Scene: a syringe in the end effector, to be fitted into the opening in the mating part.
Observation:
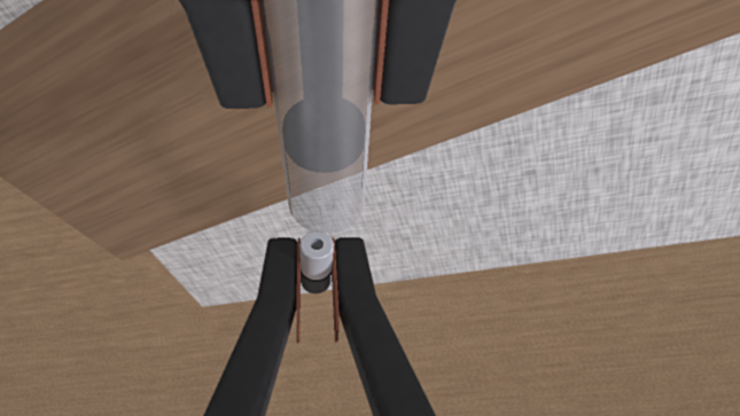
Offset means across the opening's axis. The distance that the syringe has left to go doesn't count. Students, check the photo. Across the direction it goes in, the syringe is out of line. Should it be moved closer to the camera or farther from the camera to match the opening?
Closer
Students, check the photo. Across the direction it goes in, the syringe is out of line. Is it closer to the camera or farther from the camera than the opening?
Farther
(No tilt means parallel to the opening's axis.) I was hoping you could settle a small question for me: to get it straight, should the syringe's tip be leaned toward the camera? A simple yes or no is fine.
Yes
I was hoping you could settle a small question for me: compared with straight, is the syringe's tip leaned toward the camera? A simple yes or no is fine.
No
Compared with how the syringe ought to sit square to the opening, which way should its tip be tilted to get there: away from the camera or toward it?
Toward it
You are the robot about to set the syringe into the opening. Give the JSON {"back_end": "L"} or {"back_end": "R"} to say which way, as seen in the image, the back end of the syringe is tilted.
{"back_end": "L"}
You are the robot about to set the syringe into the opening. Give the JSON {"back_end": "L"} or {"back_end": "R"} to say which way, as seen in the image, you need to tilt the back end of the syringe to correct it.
{"back_end": "R"}
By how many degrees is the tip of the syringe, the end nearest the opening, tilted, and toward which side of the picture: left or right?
3° to the right
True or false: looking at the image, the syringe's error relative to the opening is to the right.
True
